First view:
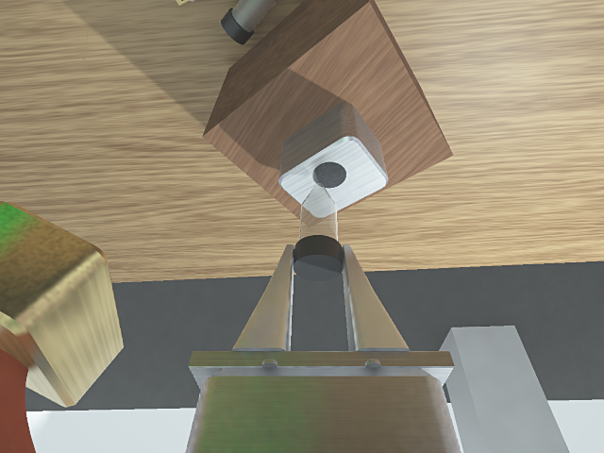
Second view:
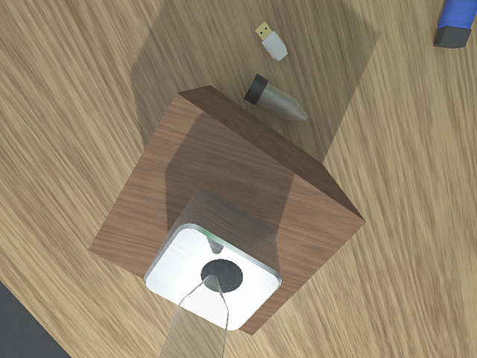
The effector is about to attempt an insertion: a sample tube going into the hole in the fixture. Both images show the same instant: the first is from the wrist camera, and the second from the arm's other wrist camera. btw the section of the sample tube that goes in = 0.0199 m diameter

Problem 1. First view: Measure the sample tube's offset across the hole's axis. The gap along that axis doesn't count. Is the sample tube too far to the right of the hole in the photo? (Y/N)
N

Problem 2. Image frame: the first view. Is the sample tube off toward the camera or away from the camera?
away from the camera

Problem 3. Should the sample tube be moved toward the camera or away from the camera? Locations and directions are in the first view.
toward the camera

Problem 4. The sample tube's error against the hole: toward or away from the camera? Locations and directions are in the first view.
Away
